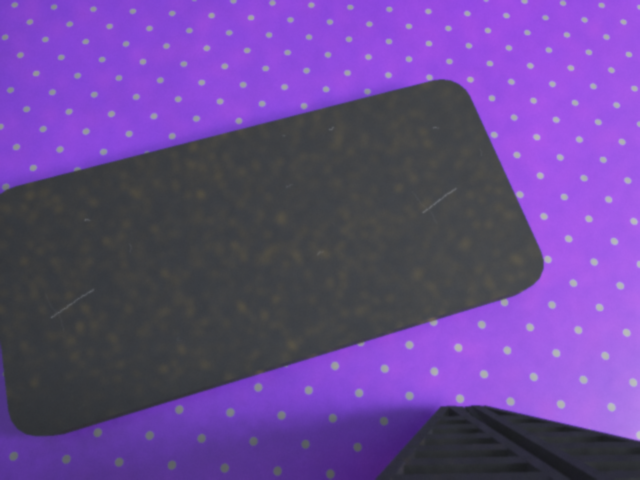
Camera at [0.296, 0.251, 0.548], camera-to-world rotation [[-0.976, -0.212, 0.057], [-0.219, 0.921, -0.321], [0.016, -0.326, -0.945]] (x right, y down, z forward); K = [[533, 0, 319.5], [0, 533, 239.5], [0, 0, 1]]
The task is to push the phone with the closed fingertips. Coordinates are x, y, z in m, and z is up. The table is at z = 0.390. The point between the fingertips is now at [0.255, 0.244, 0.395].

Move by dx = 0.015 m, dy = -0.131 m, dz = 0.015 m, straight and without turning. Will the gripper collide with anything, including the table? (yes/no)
yes

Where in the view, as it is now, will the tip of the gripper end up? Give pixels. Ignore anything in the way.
[485, 2]
